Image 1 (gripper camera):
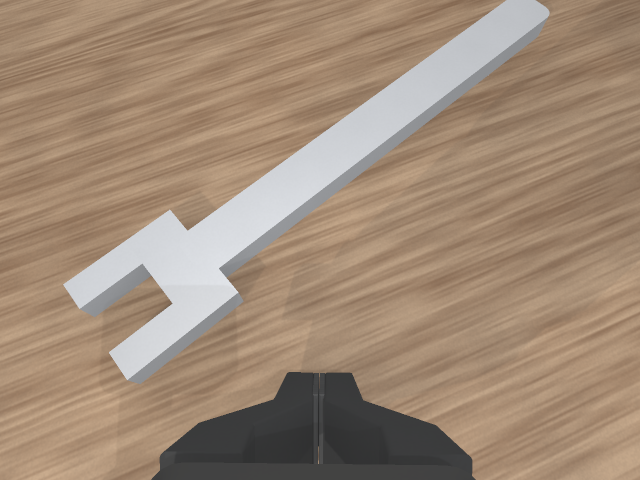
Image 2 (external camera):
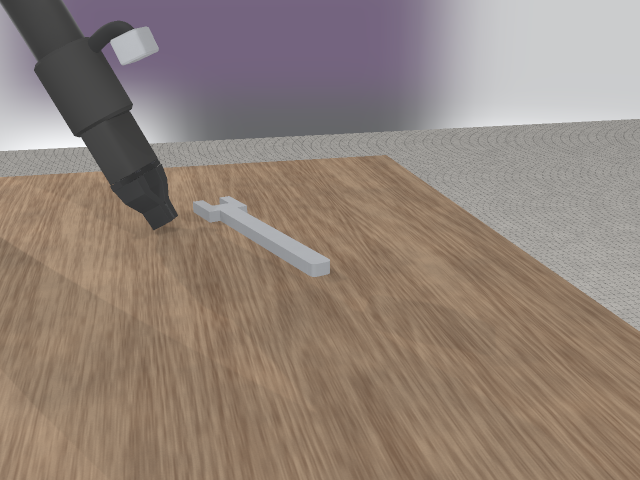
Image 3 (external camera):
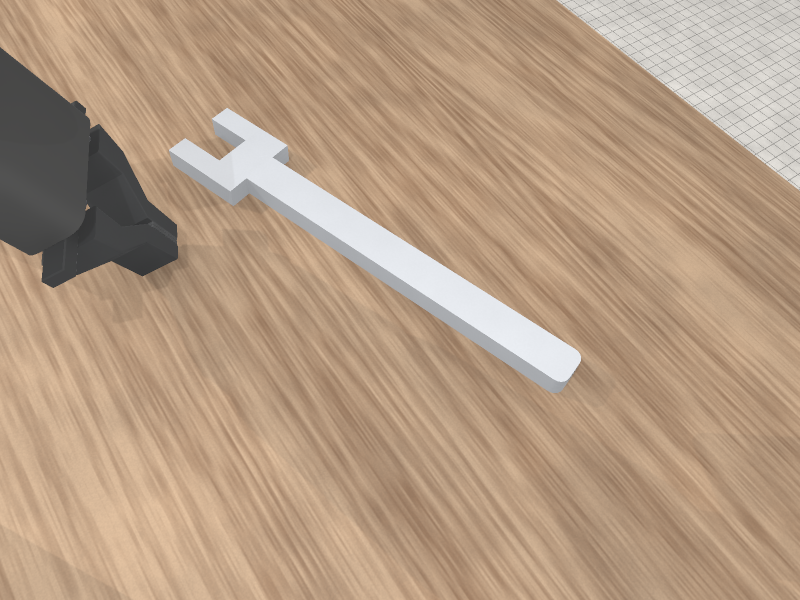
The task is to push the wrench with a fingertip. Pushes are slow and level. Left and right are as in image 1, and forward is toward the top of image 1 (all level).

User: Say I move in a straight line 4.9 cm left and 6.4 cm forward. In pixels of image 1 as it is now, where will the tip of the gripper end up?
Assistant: [181, 216]

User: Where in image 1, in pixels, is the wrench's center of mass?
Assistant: [330, 162]

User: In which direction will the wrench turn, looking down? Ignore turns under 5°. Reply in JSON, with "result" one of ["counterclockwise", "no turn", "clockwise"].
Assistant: {"result": "clockwise"}
